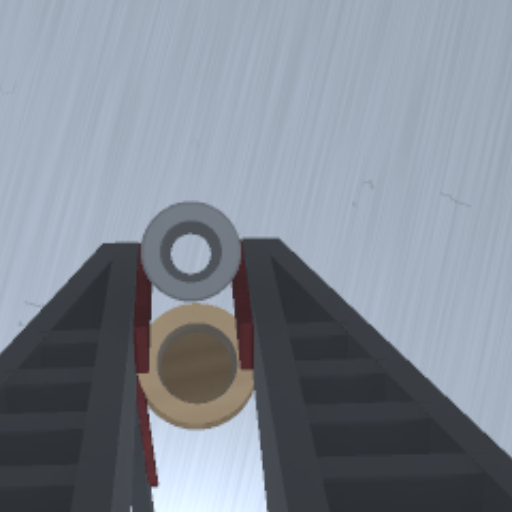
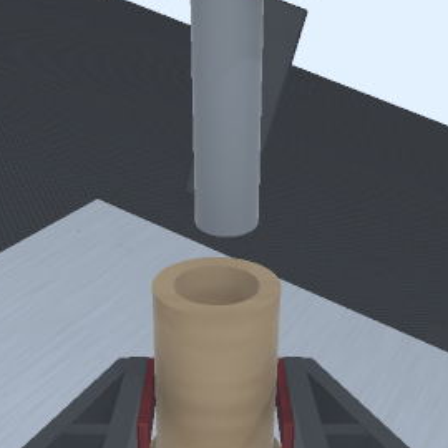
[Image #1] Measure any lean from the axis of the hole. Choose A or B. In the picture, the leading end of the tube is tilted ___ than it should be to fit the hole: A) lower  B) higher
B
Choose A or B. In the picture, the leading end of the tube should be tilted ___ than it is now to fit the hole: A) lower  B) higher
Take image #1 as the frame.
A
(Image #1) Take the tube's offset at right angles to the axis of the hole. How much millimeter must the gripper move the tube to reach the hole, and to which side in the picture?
0.8 mm to the right
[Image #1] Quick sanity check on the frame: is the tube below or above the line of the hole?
Above
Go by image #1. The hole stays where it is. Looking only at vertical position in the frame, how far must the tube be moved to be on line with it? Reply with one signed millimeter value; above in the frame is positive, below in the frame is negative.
-15.3 mm
